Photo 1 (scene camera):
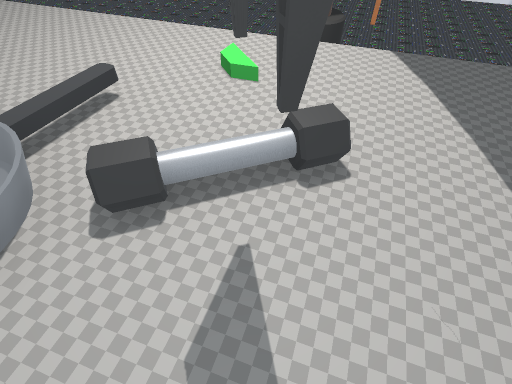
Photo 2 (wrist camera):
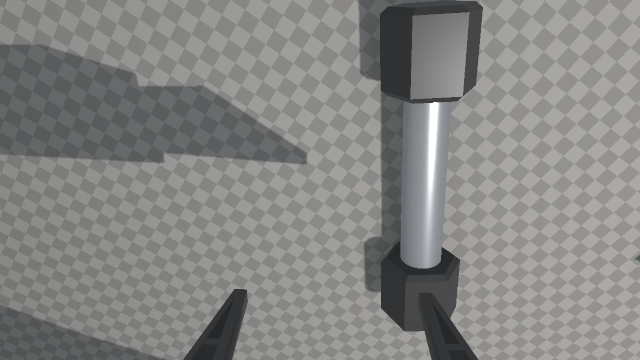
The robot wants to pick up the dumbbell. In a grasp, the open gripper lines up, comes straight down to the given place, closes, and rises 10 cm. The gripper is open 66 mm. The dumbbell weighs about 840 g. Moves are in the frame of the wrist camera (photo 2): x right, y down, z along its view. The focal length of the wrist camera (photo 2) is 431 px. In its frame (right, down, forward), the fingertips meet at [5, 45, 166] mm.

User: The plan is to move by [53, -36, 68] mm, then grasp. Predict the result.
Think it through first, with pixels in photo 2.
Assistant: Open fingertips: [365, 195] and [487, 197]
Their height above the table: 29 mm
Way in: clear.
The fingers overlap it by 4 mm from their tips.
They meet a corner or a slope.
That's too steep for friction to hold.
Answer: It slips out of the fingers as they lift.
